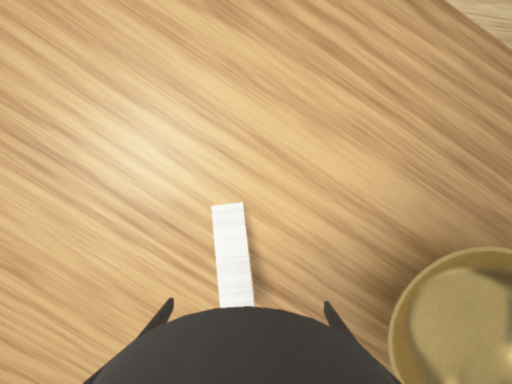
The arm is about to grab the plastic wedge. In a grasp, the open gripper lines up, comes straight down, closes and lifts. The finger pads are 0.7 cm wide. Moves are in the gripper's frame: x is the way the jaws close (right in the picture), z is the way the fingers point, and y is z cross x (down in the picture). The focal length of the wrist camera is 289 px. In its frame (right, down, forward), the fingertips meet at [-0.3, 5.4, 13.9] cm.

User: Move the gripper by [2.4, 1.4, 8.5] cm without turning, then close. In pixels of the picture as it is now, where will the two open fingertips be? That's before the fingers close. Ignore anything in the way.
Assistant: [234, 267] and [326, 270]

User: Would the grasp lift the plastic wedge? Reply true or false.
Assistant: false

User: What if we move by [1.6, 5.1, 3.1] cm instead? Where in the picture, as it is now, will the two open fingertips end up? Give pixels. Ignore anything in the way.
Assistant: [214, 359] and [333, 361]

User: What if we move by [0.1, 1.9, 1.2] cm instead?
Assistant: [182, 327] and [318, 330]

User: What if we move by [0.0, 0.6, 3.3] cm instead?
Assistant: [189, 285] and [309, 288]

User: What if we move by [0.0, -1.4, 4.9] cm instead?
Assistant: [194, 246] and [306, 249]
